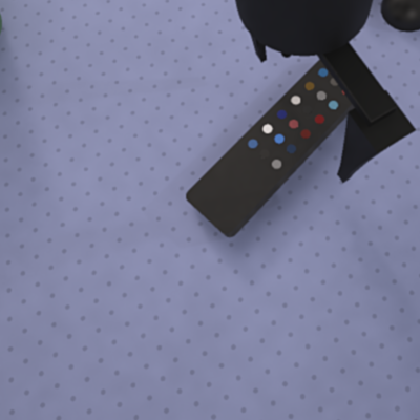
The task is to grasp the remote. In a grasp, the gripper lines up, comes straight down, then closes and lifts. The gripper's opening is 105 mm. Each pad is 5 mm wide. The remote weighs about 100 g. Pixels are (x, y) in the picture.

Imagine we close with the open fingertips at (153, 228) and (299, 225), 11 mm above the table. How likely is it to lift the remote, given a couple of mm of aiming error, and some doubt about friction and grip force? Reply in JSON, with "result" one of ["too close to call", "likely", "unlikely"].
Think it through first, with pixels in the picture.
Way in: clear.
The fingers overlap it by 6 mm from their tips.
They meet a corner or a slope.
That's too steep for friction to hold.
Answer: {"result": "unlikely"}
